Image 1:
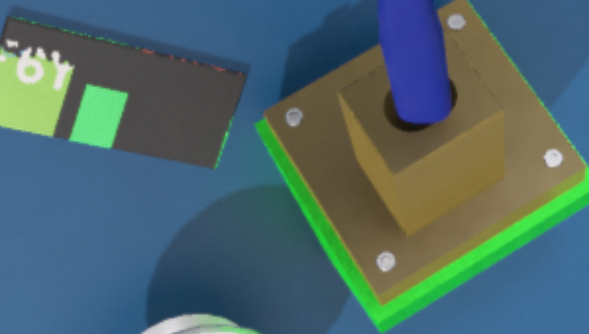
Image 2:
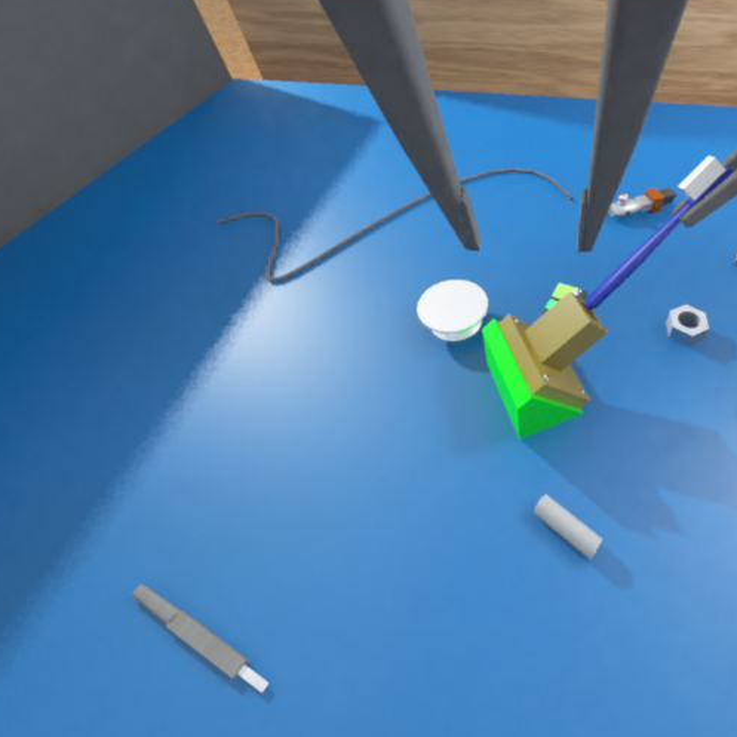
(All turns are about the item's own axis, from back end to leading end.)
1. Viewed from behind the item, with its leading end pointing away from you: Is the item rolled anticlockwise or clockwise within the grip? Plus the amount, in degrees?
0°
